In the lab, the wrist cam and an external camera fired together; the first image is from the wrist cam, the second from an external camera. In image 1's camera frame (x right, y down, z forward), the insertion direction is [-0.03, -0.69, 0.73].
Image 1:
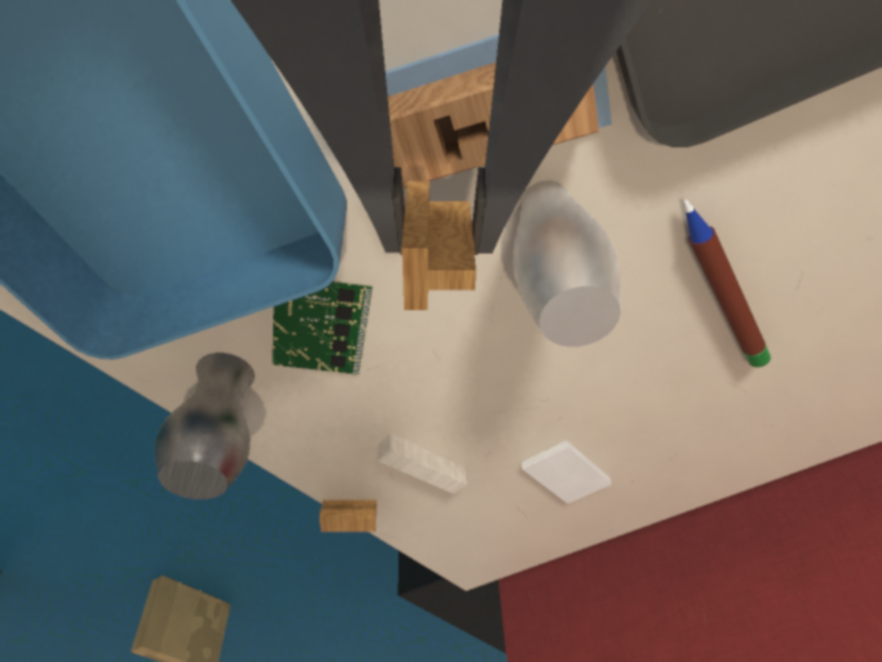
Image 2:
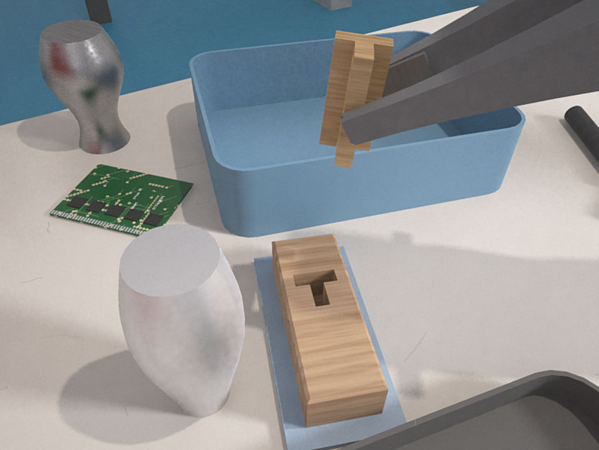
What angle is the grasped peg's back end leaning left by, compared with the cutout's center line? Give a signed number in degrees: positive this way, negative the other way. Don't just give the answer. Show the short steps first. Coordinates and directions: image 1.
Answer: Tip at [438, 210]
30 mm back along its center line: [439, 253]
If it were straight, that would be at [442, 260]
The difference has a component of 2.1 px left
At about 3.16 px/mm, that's 2.1 / 3.16 = 0.7 mm
Its back end leans asin(0.7 / 30) = 1° that way, so its tip points right
Final answer: +1
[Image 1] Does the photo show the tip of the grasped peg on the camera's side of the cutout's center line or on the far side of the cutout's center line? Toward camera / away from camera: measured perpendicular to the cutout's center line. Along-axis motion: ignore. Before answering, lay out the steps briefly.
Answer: Image 1: tip at [438, 210], cutout at [463, 135]
Image 2: tip at [343, 152], cutout at [318, 288]
Let g be the gap along the axis, d the offset away from image 1's camera, and s the offset to the right in image 1
s ≈ -12.8 mm
In image 1 it looks 23.4 mm out along the axis: 0.43 g + 0.9 d + 0.05 s = 23.4
In image 2 it looks 57.4 mm out along the axis: 0.63 g - 0.07 d - 0.77 s = 57.4
Solving: g = 74.5 mm, d = -8.9 mm
Final answer: camera's side
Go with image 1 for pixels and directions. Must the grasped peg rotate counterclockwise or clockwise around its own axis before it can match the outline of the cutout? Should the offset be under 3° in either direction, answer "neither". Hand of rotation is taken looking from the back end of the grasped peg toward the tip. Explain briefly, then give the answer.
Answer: Across its tip, its midline runs from [408, 210] to [469, 210]
Matched to the cutout, that would run from [409, 218] to [468, 202]
So it's rolled about 17° clockwise
Final answer: counterclockwise
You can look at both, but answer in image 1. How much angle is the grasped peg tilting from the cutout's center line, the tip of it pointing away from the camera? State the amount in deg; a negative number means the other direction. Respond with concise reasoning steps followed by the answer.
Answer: Tip at [438, 210]
30 mm back along its center line: [439, 253]
If it were straight, that would be at [442, 260]
The difference has a component of 7.0 px towards the camera
At about 2.59 px/mm, that's 7.0 / 2.59 = 2.7 mm
Its back end leans asin(2.7 / 30) = 5° that way, so its tip points away from the camera
Final answer: +5
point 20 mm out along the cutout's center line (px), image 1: [466, 156]
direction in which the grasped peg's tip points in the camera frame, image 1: [0.01, -0.62, 0.78]
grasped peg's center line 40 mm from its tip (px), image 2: [361, 60]
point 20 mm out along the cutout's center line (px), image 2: [319, 261]
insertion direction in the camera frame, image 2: [-0.02, 0.72, 0.70]
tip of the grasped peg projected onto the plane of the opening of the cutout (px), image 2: [333, 269]
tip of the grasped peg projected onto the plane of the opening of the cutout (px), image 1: [433, 120]
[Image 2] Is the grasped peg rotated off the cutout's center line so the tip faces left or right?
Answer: left
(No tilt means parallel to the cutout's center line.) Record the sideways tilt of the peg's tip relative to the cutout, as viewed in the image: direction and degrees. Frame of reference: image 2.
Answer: Left, 5°
